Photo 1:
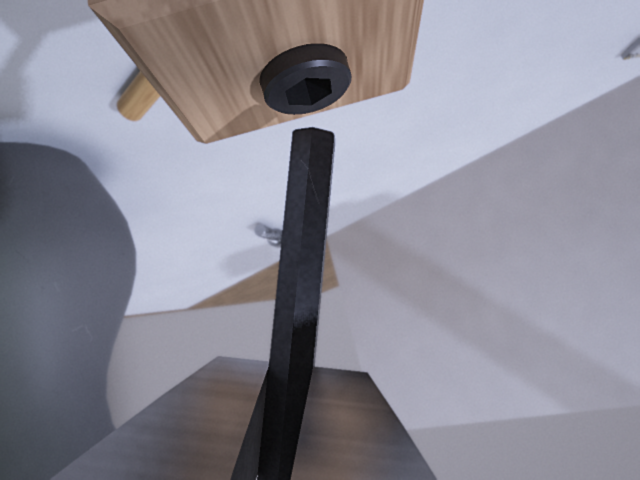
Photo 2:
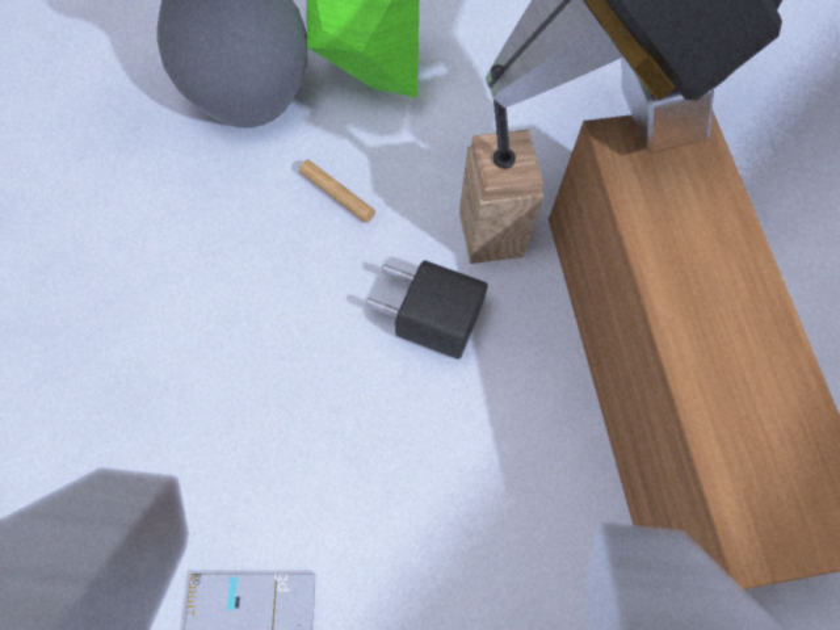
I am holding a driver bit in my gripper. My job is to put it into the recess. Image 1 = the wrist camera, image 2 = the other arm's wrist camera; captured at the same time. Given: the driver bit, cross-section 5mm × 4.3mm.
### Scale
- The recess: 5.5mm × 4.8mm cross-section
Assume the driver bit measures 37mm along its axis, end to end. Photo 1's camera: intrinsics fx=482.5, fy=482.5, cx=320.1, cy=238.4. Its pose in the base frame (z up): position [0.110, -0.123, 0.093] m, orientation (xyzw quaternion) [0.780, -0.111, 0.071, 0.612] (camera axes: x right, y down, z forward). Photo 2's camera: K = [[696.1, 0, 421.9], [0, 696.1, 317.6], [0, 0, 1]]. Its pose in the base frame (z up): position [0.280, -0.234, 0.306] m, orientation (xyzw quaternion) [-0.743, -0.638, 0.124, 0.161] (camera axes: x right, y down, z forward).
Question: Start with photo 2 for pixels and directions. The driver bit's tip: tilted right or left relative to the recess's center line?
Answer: right
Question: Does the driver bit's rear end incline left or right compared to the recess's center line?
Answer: left
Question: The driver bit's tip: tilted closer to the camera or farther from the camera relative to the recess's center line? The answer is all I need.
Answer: closer
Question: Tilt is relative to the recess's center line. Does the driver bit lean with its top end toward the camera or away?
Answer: away
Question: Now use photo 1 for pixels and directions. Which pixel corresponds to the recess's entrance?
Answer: [309, 92]
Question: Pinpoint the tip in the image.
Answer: [314, 133]
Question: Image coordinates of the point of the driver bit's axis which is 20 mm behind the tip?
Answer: [295, 328]
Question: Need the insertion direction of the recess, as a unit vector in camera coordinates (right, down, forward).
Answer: [-0.25, -0.94, 0.24]
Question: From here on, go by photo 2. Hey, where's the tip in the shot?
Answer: [503, 149]
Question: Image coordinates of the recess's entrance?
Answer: [504, 156]
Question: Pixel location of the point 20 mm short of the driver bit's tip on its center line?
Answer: [500, 106]
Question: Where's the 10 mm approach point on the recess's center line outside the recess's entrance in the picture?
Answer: [507, 141]
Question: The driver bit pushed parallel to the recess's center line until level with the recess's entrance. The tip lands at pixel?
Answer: [502, 155]
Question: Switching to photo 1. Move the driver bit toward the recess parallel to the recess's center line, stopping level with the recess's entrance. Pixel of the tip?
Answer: [304, 97]
